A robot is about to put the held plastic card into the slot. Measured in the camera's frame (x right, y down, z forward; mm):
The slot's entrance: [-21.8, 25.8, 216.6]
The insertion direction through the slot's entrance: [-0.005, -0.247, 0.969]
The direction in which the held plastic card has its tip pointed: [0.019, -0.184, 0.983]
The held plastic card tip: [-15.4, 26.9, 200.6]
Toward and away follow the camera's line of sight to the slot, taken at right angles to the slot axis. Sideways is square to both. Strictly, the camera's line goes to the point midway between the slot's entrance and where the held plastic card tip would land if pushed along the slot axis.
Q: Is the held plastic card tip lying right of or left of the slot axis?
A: right
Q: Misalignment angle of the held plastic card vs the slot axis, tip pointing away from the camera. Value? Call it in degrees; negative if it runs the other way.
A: 3
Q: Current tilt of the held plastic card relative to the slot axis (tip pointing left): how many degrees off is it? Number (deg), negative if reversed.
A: -2
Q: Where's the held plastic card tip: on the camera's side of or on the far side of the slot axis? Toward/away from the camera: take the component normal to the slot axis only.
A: camera's side
